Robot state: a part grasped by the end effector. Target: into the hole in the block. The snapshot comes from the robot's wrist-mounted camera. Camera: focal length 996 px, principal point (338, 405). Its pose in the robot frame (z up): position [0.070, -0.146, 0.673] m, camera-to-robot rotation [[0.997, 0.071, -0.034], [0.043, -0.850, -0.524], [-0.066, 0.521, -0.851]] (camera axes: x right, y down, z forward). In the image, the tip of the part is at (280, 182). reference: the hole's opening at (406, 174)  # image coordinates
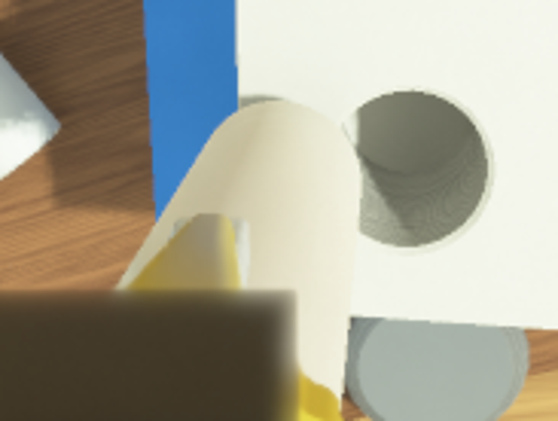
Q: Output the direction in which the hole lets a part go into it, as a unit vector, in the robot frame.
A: [0.00, 0.00, -1.00]

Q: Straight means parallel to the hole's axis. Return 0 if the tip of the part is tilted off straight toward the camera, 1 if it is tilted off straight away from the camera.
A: 1

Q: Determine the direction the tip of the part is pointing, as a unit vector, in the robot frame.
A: [-0.02, -0.04, -1.00]

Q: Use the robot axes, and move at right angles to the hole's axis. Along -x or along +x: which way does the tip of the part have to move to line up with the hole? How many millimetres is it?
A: +x, 22 mm
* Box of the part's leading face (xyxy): [208, 108, 353, 251]
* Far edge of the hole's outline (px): (390, 248)
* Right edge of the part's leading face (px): (352, 195)
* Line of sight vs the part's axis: 18°
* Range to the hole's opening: 18.6 cm
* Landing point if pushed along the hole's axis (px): (284, 171)
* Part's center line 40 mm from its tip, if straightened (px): (248, 274)
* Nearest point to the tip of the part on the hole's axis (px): (406, 185)
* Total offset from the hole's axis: 22 mm
